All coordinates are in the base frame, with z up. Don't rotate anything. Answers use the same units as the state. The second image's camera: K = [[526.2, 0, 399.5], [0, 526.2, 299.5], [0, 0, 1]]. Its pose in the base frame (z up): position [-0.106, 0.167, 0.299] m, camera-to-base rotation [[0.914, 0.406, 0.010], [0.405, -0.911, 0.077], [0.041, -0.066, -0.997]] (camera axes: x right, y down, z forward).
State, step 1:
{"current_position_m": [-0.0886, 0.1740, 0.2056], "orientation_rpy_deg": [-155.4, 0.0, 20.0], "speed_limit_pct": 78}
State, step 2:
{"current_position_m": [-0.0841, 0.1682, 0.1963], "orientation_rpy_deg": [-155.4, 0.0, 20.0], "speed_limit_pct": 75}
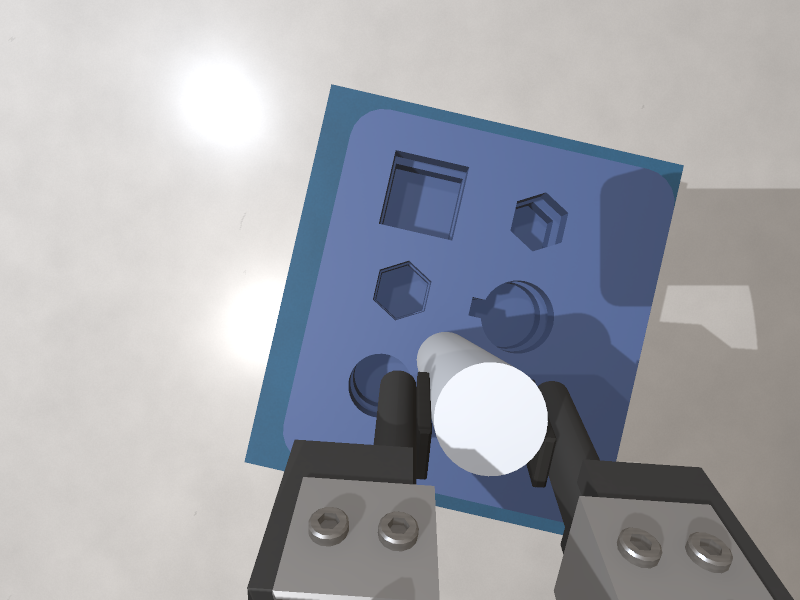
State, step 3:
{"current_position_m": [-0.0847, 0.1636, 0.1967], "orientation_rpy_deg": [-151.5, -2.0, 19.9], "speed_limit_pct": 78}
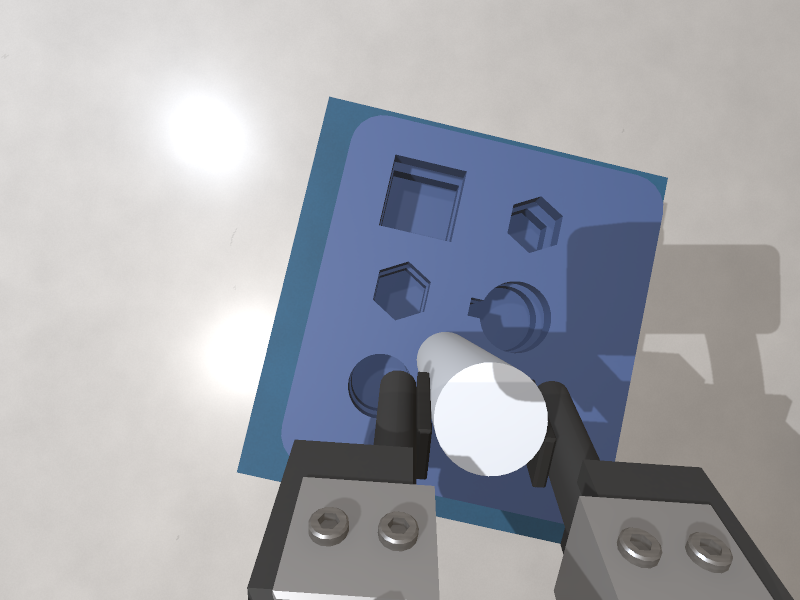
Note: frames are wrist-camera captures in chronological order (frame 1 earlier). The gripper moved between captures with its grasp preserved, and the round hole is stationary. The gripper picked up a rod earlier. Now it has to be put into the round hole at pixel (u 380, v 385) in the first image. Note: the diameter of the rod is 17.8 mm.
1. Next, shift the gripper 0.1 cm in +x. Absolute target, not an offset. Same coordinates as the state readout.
[-0.0837, 0.1636, 0.1967]
